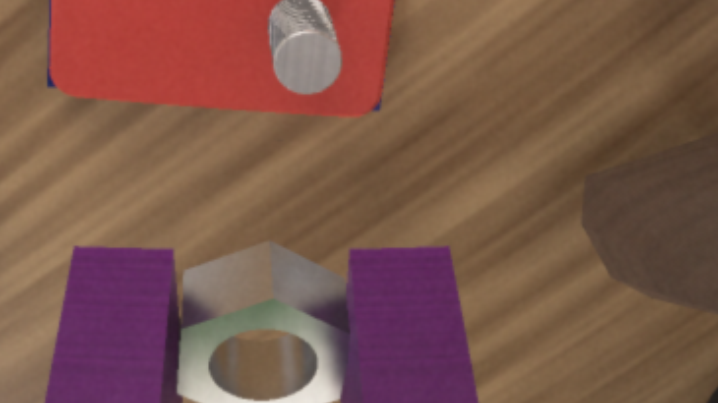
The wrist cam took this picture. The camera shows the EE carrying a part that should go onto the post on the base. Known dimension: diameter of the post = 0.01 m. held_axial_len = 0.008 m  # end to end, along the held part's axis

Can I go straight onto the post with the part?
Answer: No. Swing the part's back end 9 degrees closer to the camera, pivoting on its leading end. Move the part 9 mm right and 8 mm closer to the camera. Then slide it straight on.
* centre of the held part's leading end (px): (260,306)
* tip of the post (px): (308,63)
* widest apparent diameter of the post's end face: 69 px
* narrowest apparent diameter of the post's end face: 63 px
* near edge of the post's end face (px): (304,31)
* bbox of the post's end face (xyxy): [273, 31, 342, 94]
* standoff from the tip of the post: 46 mm
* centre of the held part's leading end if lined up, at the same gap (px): (343,228)
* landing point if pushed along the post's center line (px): (249,123)
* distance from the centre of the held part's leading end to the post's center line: 12 mm
